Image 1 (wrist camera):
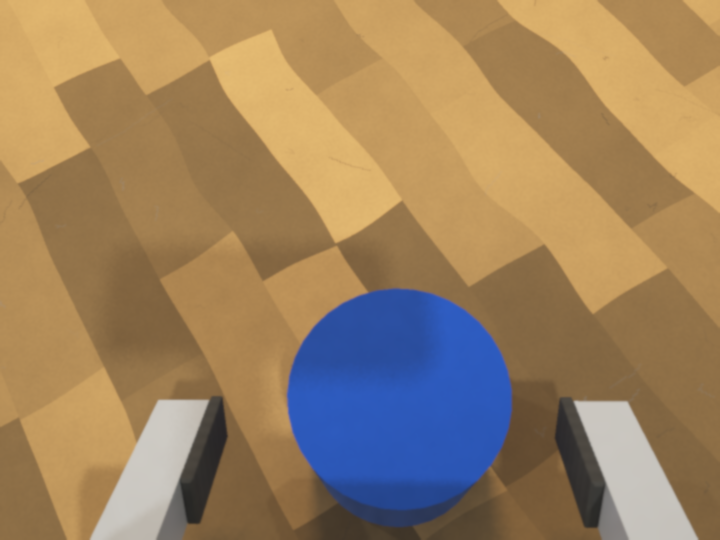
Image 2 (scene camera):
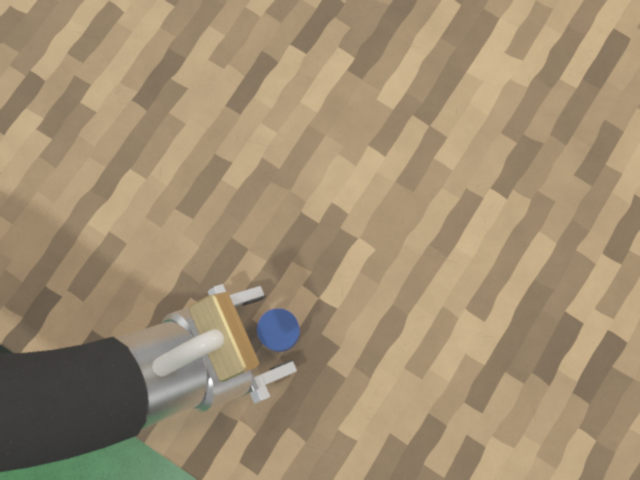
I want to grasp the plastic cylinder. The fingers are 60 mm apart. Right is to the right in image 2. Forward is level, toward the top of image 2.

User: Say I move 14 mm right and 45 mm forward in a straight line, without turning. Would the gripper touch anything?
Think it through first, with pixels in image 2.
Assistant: Path of the gripper's tip: (276, 329) to (292, 279)
Height above the table: 25 mm to 25 mm
After 13 mm, a finger hits the plastic cylinder at (286, 348).
Answer: Yes.
